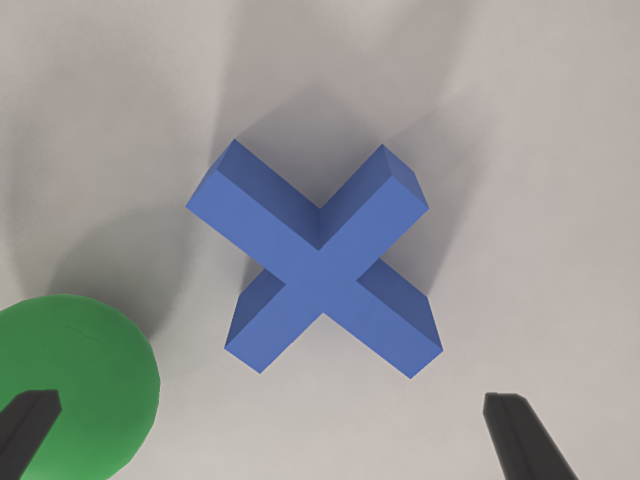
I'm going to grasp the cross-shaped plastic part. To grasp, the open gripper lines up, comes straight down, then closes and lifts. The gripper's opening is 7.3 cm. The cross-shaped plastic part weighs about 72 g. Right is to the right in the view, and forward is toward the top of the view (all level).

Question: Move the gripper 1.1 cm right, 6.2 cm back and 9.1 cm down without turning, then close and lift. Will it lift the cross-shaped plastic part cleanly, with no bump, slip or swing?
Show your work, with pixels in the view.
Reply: Open fingertips: (229, 373) and (435, 374)
Their height above the table: 2.2 cm
Way in: clear.
Between the pads: nothing. They close 0.5 cm to the side of it.
Answer: No

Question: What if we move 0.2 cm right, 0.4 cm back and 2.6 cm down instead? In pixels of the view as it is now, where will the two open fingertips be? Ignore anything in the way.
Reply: (121, 335) and (460, 337)

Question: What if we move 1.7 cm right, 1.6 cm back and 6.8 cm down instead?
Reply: (227, 290) and (481, 291)
